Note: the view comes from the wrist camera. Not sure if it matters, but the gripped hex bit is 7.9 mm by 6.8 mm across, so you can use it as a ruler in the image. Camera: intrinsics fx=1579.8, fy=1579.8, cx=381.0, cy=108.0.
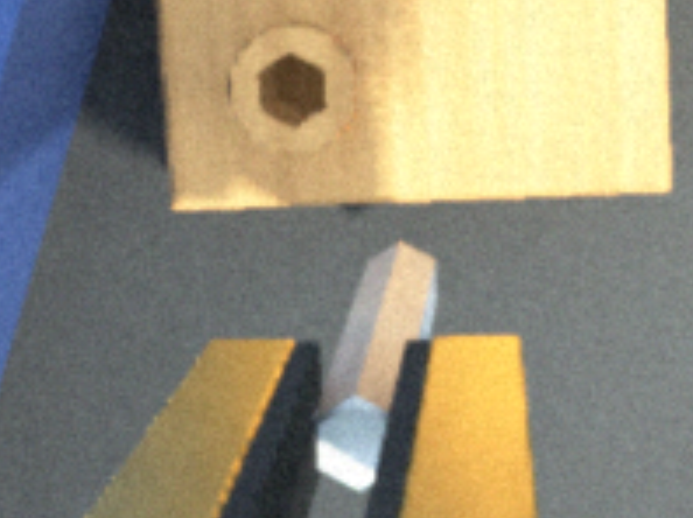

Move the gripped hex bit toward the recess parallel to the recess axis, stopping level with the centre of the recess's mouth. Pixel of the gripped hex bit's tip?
[407, 263]
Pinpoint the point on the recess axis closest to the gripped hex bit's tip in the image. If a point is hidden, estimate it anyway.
[282, 98]
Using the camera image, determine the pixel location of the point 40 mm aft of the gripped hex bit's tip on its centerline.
[360, 435]
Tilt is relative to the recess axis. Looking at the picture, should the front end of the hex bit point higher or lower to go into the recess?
lower
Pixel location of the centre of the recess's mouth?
[292, 90]
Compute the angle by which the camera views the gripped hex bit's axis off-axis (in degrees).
18°
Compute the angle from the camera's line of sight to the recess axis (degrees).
12°
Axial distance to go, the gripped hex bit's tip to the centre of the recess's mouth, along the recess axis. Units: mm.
Unclear when looking along the axis: roughly 0 to 13 mm. A look from the side would help.
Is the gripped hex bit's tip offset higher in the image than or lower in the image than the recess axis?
Lower
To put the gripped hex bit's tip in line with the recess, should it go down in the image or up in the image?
Up
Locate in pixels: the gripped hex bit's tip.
[402, 277]
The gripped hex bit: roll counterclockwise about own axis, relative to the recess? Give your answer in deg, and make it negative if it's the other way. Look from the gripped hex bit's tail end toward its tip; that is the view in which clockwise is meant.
-1
